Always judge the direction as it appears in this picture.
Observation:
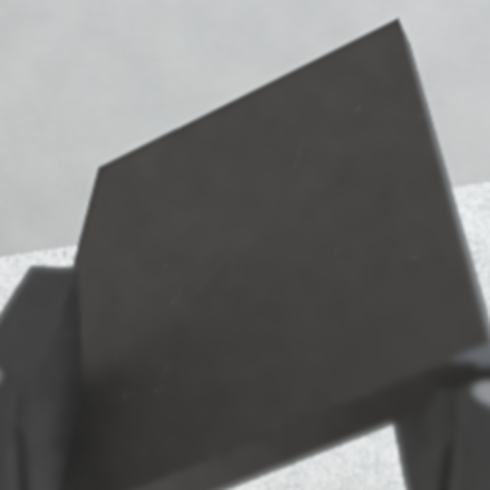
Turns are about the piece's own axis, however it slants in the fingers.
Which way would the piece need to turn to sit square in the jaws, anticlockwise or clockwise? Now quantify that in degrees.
clockwise, 29 degrees
